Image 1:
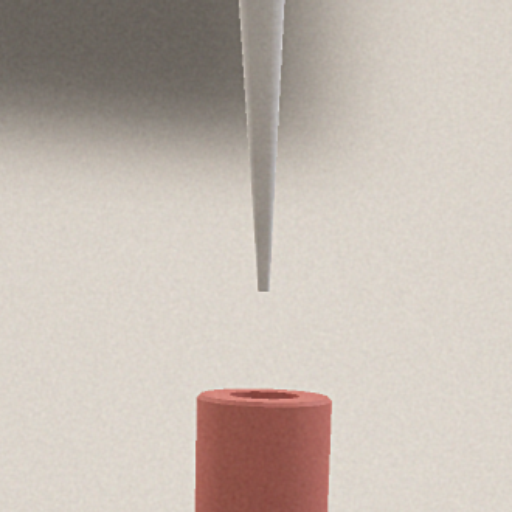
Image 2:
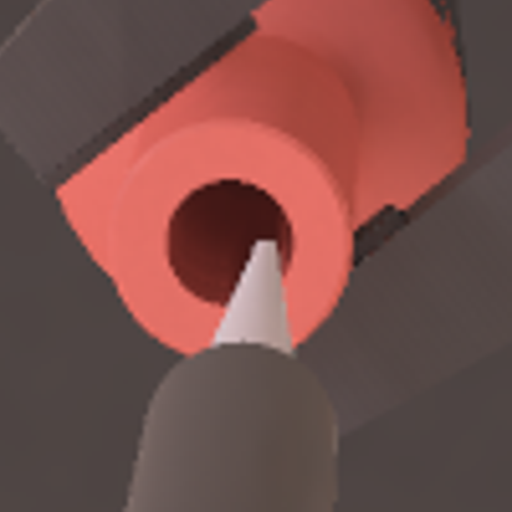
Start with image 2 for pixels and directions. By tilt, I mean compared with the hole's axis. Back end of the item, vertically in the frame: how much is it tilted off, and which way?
2°, down
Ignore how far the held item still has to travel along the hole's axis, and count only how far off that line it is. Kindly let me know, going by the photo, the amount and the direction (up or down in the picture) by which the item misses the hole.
Up, 1 mm
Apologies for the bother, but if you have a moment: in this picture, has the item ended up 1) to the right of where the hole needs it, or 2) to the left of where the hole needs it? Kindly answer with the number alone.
1
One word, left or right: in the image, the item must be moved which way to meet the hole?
left
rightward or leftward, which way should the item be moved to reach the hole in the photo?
leftward
